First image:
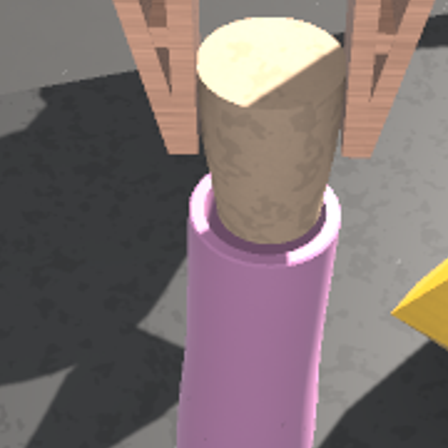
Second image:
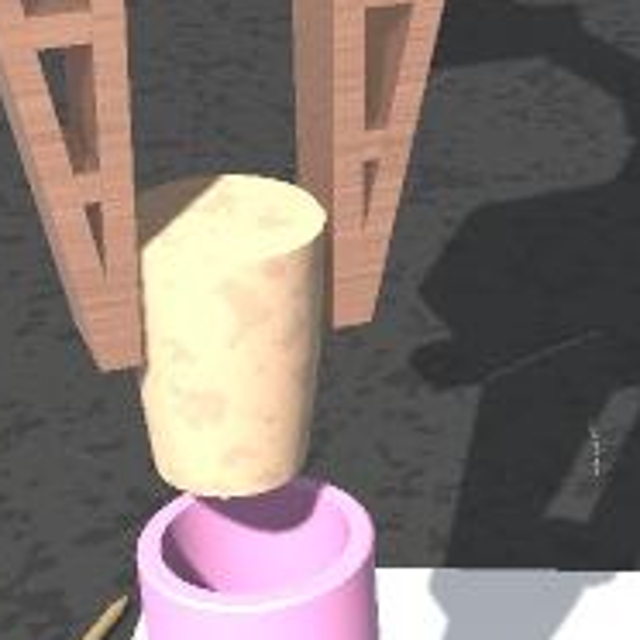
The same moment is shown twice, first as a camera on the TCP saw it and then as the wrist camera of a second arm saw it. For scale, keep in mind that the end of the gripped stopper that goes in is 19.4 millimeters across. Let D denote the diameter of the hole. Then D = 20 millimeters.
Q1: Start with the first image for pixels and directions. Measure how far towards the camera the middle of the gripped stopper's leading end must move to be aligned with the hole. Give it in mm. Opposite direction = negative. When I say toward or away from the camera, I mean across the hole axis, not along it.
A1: -6

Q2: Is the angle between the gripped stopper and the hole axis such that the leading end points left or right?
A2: Right
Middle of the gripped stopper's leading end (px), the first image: (269,206)
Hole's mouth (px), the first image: (265,208)
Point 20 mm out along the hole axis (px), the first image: (273,115)
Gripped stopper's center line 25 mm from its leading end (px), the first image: (271,78)
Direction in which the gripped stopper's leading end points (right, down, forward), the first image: [-0.07, 0.72, 0.69]
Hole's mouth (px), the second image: (255,537)
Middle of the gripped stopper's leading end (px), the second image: (231,455)
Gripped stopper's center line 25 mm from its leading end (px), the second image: (223,245)
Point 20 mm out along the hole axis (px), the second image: (240,373)
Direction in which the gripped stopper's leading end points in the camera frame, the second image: [-0.03, 0.89, 0.45]
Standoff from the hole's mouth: 7 mm
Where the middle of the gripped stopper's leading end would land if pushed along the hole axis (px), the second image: (236,508)
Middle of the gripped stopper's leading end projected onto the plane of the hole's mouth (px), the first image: (266,235)

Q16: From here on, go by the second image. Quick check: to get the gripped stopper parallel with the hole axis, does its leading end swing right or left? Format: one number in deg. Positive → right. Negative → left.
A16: +3
